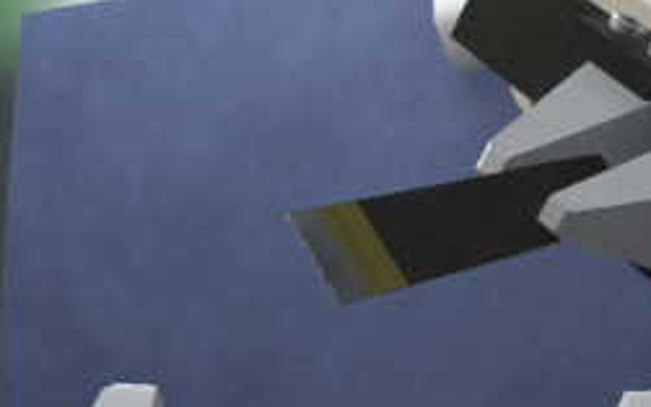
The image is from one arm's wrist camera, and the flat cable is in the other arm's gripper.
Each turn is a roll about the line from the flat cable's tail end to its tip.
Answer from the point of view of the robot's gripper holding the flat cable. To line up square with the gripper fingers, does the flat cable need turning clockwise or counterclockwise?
clockwise

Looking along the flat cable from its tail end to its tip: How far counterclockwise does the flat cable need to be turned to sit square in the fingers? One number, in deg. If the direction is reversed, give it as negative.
-17.7

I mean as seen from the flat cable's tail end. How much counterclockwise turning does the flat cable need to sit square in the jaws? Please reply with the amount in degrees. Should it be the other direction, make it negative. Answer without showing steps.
-17.7
